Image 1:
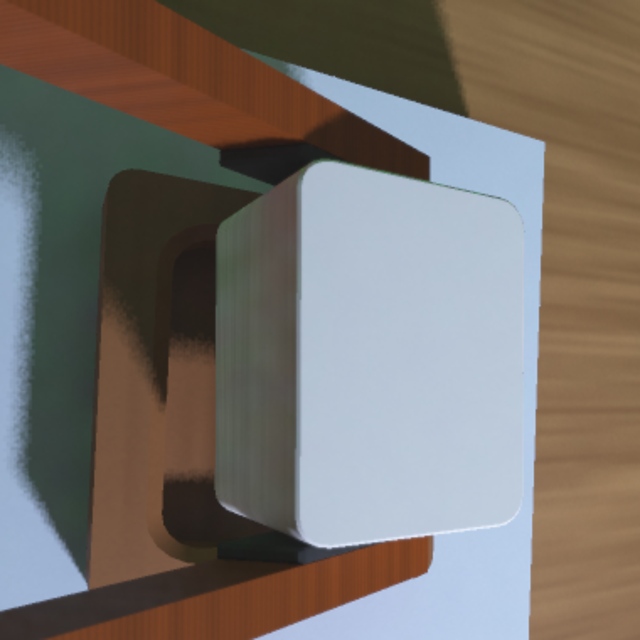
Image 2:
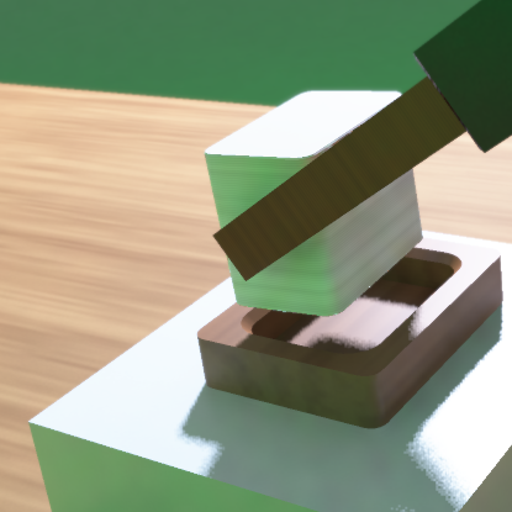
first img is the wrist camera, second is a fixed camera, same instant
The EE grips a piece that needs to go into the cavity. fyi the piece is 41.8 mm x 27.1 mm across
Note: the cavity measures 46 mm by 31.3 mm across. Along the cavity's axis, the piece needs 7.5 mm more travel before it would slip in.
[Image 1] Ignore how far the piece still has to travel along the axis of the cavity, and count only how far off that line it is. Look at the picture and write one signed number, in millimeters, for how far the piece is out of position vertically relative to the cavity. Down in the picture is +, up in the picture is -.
-4.4 mm
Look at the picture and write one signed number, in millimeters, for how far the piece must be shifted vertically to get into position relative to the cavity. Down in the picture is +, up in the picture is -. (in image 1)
+4.4 mm
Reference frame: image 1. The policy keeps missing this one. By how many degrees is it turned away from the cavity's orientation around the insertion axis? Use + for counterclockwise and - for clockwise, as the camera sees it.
2°
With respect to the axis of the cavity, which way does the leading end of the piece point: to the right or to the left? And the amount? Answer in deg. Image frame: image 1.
Left, 4 degrees
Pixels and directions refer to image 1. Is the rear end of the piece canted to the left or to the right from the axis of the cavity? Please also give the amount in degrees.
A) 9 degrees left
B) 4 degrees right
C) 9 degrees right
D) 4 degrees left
B
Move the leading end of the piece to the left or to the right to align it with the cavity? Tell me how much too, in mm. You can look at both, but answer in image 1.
Left, 2.2 mm
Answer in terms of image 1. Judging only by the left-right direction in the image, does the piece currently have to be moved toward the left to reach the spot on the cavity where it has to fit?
Yes
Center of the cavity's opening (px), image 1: [291, 396]
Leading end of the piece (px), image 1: [320, 367]
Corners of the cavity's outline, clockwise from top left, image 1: [176, 230], [398, 266], [388, 535], [161, 554]
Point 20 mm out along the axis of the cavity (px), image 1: [328, 395]
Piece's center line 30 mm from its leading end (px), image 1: [406, 359]
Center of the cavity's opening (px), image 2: [354, 291]
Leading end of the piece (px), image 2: [332, 269]
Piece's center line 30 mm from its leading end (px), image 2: [310, 142]
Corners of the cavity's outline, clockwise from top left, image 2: [239, 326], [350, 240], [461, 259], [360, 352]
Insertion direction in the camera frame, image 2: [0.10, 0.91, 0.40]
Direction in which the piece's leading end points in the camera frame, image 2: [0.15, 0.92, 0.37]
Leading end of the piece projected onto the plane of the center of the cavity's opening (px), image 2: [336, 298]
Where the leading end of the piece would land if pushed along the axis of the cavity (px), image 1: [307, 368]
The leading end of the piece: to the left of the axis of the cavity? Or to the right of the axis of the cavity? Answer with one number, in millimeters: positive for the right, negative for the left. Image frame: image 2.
-4.3
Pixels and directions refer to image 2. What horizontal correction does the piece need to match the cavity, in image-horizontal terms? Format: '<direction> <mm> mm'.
right 4.3 mm
